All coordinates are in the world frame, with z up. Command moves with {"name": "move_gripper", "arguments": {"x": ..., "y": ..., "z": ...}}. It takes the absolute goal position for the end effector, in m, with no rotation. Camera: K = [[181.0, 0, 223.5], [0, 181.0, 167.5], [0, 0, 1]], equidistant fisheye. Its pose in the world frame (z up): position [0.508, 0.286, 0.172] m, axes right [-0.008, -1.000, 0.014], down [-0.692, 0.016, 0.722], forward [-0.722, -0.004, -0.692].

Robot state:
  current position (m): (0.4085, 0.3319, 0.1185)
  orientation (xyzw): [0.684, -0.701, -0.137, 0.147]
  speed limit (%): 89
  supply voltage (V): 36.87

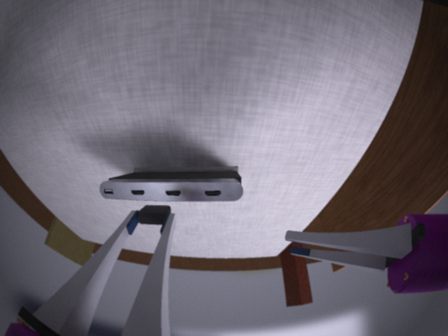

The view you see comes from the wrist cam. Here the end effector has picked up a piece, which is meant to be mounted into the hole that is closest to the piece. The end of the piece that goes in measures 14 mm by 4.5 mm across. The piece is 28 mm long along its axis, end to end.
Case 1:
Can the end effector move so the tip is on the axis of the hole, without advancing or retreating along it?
{"name": "move_gripper", "arguments": {"x": 0.4127, "y": 0.3284, "z": 0.1148}}
